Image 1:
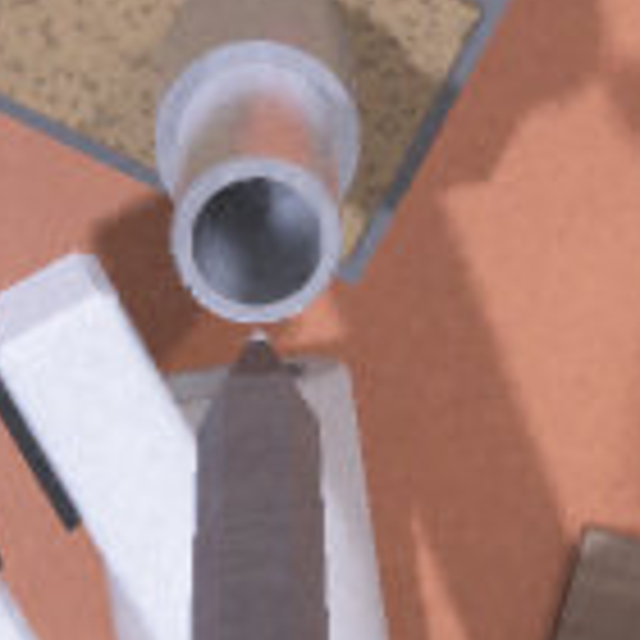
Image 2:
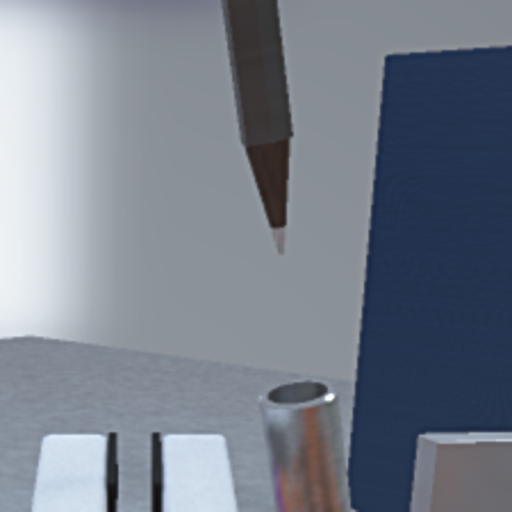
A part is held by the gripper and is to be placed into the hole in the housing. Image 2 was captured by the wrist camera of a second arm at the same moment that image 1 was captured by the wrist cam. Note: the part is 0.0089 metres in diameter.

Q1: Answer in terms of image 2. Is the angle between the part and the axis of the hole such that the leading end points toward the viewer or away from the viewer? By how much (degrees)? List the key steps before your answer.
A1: If it were straight, the part would be seen about 77° from end-on
It's seen about 77° from end-on
Its tail end leans 77 - 77 = 0°
So: 0°

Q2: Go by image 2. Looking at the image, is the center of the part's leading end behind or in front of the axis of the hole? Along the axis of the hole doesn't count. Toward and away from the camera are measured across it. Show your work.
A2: Image 2: leading end at [281, 254], hole at [297, 392]
Image 1: leading end at [258, 335], hole at [257, 242]
Let g be the gap along the axis, d the offset away from image 2's camera, and s the offset to the right in image 2
s ≈ 0.4 mm
In image 2 it looks 23.6 mm out along the axis: 0.94 g + 0.35 d = 23.6
In image 1 it looks 7.0 mm out along the axis: 0.31 g - 0.89 d - 0.34 s = 7.0
Solving: g = 24.9 mm, d = 0.6 mm
So: behind
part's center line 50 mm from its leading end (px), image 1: [259, 599]
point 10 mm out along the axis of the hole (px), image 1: [257, 282]
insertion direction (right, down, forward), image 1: [0.00, -0.53, 0.85]
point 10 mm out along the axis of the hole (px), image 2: [290, 339]
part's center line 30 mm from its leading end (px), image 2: [257, 67]
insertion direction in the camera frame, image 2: [0.19, 0.90, 0.40]
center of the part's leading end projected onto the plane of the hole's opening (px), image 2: [299, 390]
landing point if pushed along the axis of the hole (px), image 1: [258, 231]
